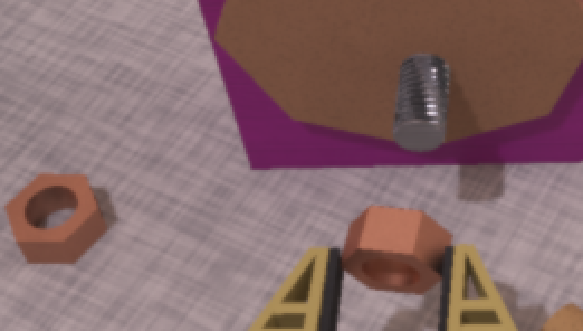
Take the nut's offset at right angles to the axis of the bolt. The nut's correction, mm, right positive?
1.6 mm
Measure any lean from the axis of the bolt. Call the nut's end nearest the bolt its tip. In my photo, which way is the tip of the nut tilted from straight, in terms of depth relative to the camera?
Toward the camera
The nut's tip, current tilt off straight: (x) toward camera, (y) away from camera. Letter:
x
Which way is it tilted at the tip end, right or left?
right
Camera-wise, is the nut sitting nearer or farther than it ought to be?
nearer
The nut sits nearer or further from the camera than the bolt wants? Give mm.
Nearer, 3.4 mm.
